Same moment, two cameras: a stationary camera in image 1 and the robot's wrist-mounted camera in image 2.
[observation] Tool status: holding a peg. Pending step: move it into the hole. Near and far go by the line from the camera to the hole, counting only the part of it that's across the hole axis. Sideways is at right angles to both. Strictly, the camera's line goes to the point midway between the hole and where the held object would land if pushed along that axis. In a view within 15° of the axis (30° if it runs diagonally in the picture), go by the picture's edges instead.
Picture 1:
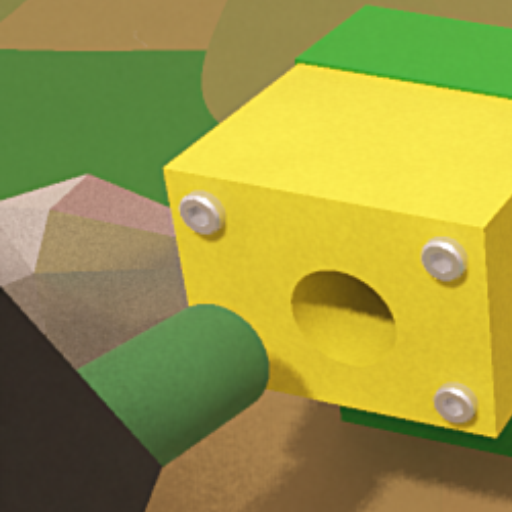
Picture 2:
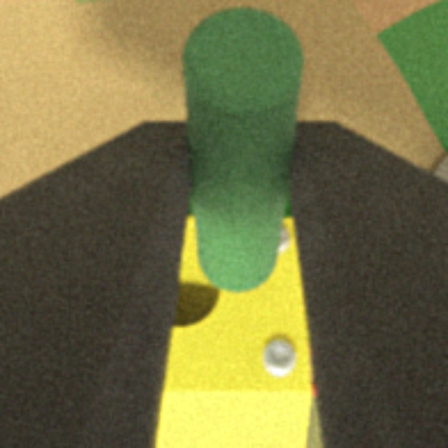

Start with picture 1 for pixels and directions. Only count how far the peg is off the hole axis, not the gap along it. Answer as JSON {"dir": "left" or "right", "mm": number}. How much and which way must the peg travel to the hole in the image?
{"dir": "right", "mm": 8.3}
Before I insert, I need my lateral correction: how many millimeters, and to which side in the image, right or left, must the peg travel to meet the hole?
8.3 mm, right
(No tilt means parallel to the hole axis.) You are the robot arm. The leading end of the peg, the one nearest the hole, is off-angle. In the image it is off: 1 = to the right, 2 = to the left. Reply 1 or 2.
1
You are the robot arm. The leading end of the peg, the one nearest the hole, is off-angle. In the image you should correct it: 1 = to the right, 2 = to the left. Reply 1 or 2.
2
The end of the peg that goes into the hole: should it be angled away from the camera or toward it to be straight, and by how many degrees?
Toward the camera, 9°
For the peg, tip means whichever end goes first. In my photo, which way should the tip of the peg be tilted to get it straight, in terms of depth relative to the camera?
Toward the camera
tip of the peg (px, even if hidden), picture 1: [222, 354]
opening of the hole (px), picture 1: [343, 318]
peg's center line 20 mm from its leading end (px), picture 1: [127, 414]
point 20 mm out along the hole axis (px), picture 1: [267, 402]
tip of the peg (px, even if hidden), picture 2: [237, 252]
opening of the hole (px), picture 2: [181, 288]
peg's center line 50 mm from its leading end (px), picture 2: [240, 132]
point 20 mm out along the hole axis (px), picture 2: [176, 230]
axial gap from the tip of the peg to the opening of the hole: 12.1 mm
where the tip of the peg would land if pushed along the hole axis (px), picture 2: [237, 286]
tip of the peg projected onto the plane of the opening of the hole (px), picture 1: [270, 306]
